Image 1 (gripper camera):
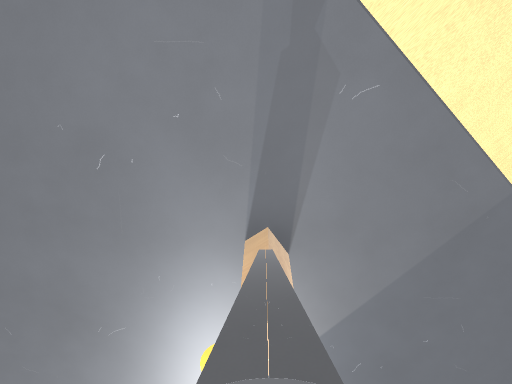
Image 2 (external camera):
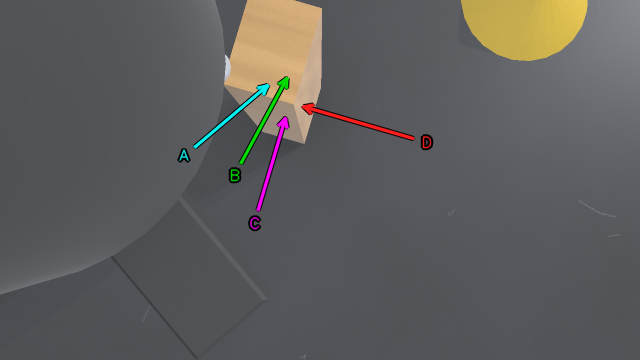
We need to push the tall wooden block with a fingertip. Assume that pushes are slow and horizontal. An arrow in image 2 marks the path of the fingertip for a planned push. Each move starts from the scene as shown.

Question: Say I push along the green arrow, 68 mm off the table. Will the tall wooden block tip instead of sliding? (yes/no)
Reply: yes

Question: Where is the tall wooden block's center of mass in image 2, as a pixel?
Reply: (284, 85)

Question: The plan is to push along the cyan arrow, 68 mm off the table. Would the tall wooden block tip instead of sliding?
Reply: Yes
